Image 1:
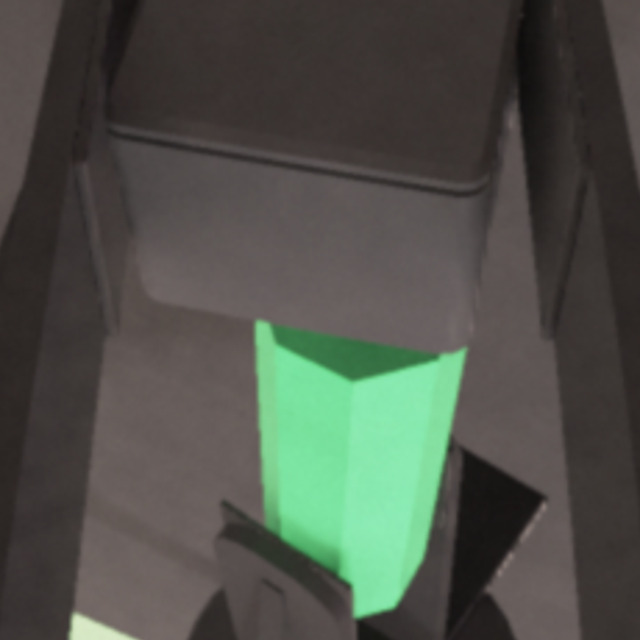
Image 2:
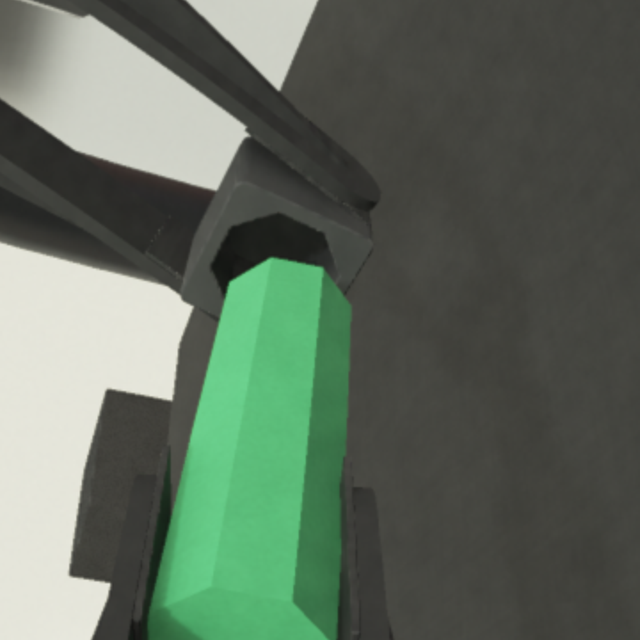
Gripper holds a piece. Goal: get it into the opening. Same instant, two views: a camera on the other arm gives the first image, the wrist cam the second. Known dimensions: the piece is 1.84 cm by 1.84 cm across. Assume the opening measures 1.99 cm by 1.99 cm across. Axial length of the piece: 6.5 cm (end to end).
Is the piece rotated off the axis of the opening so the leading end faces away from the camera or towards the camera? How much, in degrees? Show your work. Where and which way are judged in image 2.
Leading end at (286, 314)
50 mm back along its center line: (252, 545)
If it were straight, that would be at (274, 543)
The difference has a component of 4.0 px away from the camera
At about 6.49 px/mm, that's 4.0 / 6.49 = 0.6 mm
Its back end leans asin(0.6 / 50) = 1° that way, so its leading end points towards the camera
So: 1° towards
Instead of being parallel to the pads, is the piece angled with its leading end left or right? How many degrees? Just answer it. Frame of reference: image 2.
3° right
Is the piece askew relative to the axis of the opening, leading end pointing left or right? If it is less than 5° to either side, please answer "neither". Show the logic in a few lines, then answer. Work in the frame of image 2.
Leading end at (286, 314)
50 mm back along its center line: (252, 545)
If it were straight, that would be at (274, 543)
The difference has a component of 21.6 px left
At about 9.05 px/mm, that's 21.6 / 9.05 = 2.4 mm
Its back end leans asin(2.4 / 50) = 3° that way, so its leading end points right
So: neither
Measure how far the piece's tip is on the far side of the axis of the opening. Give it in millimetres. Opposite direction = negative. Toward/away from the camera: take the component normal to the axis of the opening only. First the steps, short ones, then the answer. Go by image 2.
Image 2: leading end at (286, 314), opening at (274, 271)
Image 1: leading end at (364, 284), opening at (335, 193)
Let g be the gap along the axis, d the offset away from image 2's camera, and s the offset to the right in image 2
s ≈ 2.2 mm
In image 2 it looks 6.5 mm out along the axis: 0.46 g + 0.89 d - 0.01 s = 6.5
In image 1 it looks 8.2 mm out along the axis: 0.55 g - 0.5 d - 0.67 s = 8.2
Solving: g = 16.5 mm, d = -1.2 mm
So: -1.2
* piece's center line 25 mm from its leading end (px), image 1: (355, 409)
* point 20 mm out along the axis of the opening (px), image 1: (339, 313)
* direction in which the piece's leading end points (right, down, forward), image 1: [0.00, -0.66, -0.75]
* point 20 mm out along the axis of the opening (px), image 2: (270, 332)
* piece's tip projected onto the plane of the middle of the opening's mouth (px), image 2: (288, 265)
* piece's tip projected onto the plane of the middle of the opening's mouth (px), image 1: (364, 181)
